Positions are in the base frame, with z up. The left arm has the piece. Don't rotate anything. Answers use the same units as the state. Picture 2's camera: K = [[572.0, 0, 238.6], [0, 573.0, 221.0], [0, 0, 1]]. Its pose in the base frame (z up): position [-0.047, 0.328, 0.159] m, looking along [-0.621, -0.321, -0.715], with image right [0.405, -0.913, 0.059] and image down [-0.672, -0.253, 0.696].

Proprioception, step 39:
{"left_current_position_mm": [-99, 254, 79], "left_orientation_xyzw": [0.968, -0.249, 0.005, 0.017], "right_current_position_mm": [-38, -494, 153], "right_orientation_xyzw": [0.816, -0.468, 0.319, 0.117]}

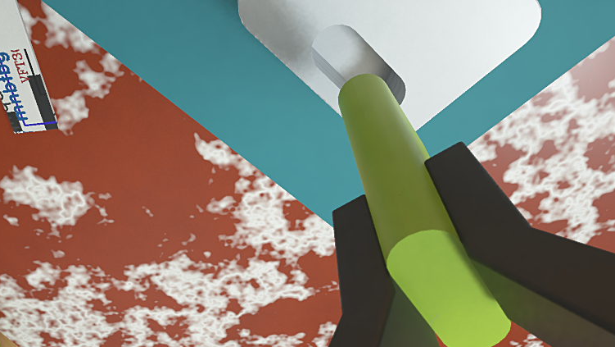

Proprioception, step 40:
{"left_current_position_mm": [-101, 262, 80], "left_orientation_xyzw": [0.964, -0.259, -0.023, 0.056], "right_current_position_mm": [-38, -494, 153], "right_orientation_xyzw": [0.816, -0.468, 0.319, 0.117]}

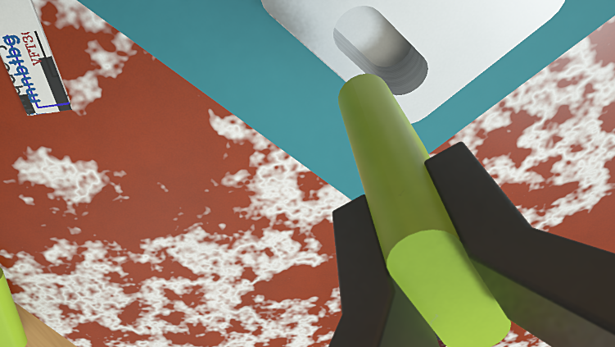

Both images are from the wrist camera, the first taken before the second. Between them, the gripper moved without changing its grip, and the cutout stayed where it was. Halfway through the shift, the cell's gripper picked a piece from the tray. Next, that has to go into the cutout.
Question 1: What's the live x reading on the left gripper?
-101 mm
